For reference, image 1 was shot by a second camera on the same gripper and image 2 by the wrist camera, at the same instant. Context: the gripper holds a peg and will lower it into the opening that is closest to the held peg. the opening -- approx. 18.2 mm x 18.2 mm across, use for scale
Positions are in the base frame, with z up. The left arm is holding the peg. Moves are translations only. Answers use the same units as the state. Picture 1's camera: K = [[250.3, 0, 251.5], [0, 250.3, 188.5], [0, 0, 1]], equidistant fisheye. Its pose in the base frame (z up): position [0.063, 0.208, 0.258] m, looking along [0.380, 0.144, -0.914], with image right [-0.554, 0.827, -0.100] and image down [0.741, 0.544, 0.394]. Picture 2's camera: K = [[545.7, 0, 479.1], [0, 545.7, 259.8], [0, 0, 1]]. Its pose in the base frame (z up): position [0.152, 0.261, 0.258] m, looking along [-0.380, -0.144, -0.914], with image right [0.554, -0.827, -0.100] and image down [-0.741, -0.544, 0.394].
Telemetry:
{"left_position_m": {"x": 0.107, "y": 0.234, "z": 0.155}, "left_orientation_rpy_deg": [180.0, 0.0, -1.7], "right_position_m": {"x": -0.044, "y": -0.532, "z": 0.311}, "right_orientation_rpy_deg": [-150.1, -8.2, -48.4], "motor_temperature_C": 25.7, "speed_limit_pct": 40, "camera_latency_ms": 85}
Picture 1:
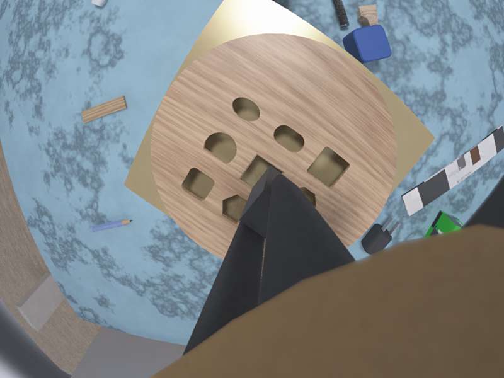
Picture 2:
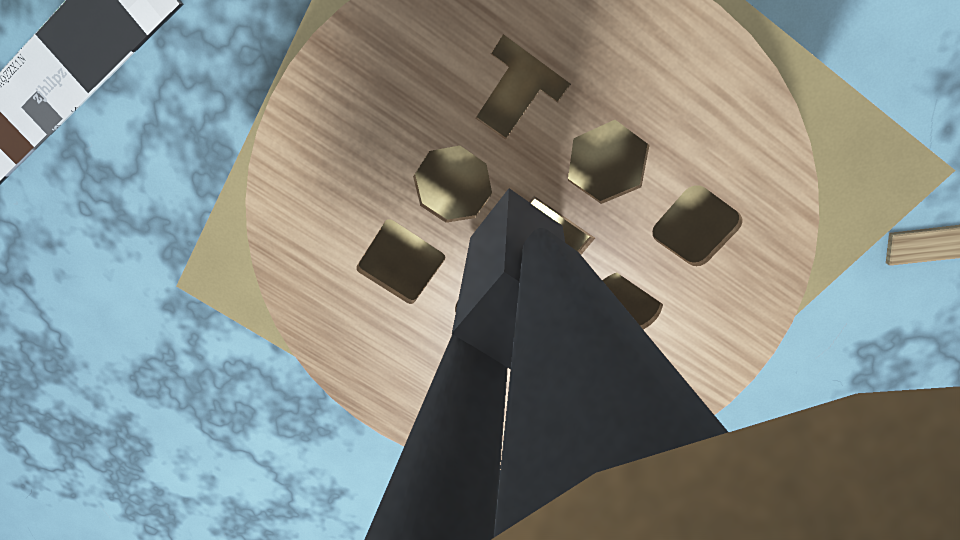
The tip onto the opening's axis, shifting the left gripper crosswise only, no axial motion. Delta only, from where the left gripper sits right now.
{"x": 0.000, "y": -0.008, "z": 0.000}

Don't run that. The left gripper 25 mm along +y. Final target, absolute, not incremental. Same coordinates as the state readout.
{"x": 0.107, "y": 0.259, "z": 0.155}
